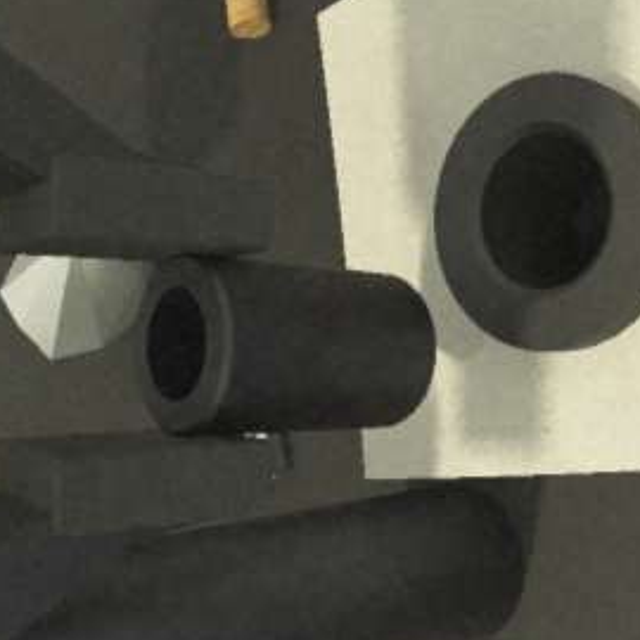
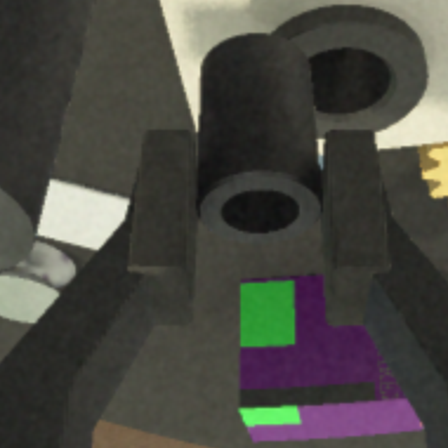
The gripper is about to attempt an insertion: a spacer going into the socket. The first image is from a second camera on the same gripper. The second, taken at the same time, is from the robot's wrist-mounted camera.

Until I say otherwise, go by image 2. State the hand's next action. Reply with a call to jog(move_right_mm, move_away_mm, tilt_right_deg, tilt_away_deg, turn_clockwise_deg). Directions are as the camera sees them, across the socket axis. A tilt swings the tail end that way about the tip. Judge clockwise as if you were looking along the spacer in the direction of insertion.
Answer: jog(16.1, 17.5, -2, 0, 0)
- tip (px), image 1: [378, 350]
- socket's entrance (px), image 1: [536, 209]
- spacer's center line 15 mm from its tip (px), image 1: [285, 347]
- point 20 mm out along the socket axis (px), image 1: [431, 187]
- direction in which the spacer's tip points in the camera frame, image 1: [0.82, 0.02, 0.58]
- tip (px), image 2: [255, 72]
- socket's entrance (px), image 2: [342, 86]
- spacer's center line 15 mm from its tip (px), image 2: [257, 138]
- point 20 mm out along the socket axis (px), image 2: [349, 166]
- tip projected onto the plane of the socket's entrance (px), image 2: [255, 27]
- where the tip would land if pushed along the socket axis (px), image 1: [439, 350]
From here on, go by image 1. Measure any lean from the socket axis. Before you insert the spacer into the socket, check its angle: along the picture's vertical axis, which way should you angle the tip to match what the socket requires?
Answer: Up
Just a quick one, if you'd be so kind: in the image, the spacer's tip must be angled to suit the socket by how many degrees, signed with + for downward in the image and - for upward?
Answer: -1.6°
